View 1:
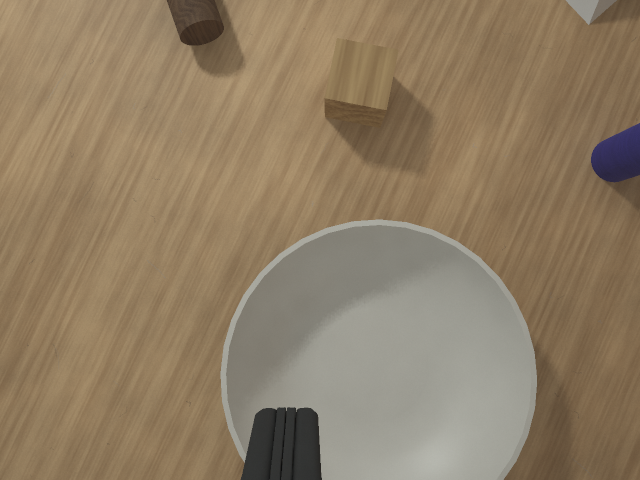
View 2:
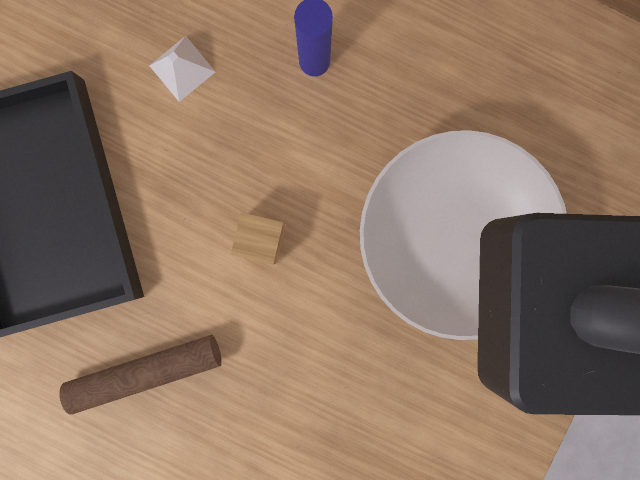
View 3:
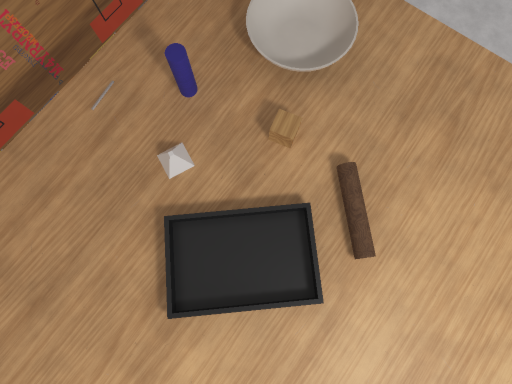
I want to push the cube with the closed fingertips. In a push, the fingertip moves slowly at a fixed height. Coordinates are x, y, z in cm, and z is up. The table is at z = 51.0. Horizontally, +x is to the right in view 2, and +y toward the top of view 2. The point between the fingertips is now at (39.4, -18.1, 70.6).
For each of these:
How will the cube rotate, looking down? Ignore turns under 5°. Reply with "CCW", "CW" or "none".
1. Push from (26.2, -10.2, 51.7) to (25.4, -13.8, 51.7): none
